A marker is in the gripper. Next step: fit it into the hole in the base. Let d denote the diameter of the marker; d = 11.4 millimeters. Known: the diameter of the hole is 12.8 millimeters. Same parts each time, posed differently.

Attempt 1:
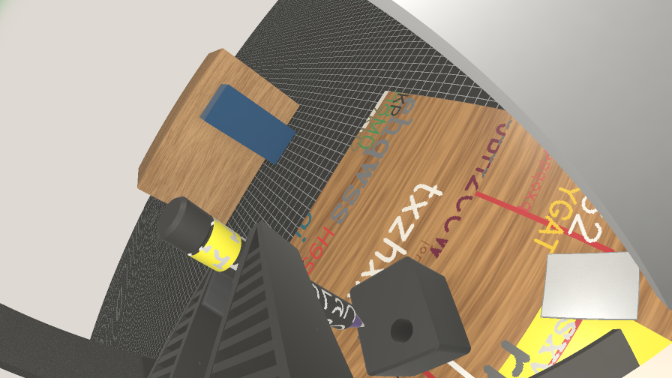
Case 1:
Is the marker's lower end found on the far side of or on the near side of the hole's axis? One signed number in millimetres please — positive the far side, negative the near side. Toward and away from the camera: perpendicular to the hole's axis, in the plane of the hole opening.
1.7
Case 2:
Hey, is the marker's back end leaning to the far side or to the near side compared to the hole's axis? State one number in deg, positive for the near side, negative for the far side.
9
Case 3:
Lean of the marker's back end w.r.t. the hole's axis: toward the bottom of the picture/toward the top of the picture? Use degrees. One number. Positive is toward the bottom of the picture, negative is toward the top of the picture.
-7
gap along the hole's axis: 28.0 mm

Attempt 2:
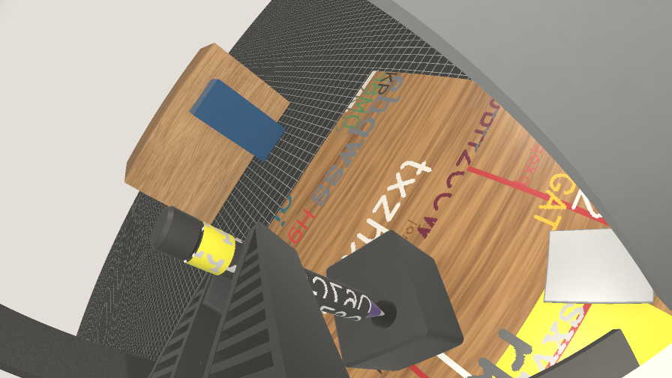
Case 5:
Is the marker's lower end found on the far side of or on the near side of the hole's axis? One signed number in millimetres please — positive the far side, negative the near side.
0.0
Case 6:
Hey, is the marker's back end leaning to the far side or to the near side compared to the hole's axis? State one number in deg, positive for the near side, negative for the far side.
0
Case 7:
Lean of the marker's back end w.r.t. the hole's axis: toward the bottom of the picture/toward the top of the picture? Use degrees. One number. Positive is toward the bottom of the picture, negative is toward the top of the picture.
0
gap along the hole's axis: 0.1 mm

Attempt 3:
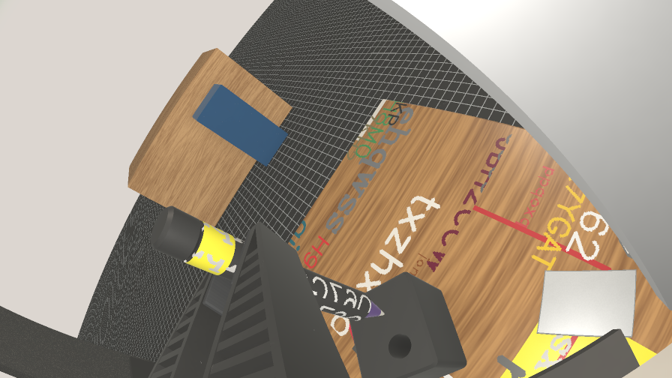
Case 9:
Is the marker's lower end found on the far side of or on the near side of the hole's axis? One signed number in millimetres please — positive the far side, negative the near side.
-4.8
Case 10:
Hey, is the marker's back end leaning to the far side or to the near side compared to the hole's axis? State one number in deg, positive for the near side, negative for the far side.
0
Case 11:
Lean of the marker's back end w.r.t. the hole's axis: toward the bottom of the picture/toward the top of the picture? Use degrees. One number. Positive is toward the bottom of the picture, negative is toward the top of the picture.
0
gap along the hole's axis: 28.5 mm

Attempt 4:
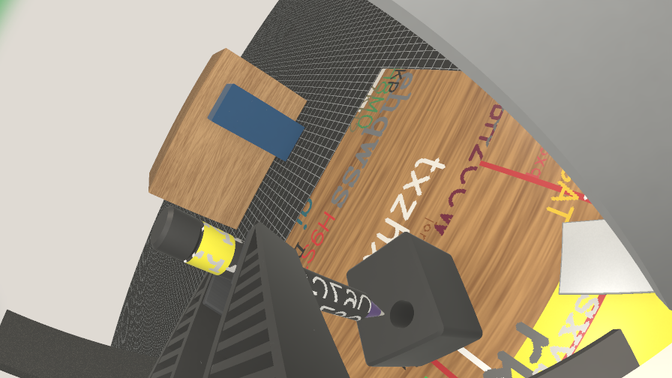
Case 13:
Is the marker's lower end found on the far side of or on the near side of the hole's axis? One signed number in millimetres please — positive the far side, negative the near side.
2.4
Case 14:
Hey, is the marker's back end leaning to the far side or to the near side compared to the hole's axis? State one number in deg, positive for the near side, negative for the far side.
5
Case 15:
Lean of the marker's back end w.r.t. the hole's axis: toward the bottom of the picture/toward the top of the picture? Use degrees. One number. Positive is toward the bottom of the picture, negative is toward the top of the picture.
-3
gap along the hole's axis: 9.5 mm
